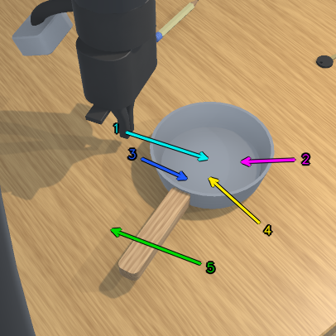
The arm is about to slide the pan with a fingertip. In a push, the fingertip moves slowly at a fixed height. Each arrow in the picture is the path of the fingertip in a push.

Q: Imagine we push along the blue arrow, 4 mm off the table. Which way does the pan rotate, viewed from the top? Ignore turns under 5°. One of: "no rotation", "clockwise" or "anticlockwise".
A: anticlockwise
